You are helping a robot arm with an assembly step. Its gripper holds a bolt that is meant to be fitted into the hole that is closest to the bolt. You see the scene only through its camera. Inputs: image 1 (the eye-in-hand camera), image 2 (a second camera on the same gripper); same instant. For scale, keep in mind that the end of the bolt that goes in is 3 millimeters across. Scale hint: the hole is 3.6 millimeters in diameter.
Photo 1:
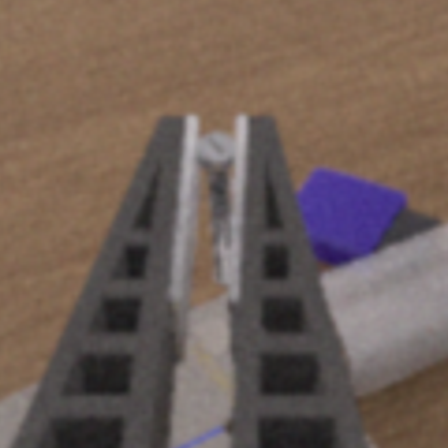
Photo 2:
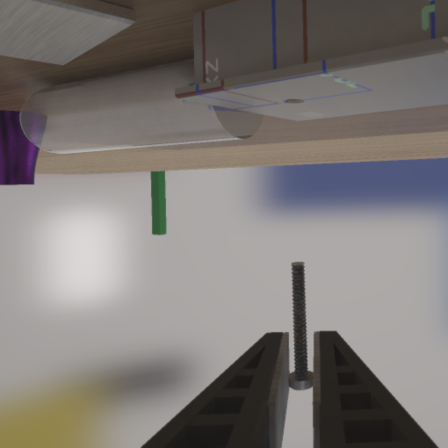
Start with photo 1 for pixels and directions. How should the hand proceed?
It's lined up and straight, so push it straight in.
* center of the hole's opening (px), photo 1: (233, 423)
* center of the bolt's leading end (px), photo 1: (225, 278)
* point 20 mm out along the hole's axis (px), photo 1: (229, 343)
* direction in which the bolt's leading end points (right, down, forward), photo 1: [0.01, 0.78, 0.63]
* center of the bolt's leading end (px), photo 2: (297, 262)
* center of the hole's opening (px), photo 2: (293, 101)
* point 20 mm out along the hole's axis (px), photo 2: (295, 195)
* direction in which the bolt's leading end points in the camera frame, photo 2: [-0.03, -1.00, 0.00]
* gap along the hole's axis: 34.4 mm
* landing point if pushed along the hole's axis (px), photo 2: (294, 101)
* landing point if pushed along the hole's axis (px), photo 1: (233, 423)

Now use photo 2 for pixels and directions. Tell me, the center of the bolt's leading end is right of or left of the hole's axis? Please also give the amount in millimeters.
right, 0.1 mm
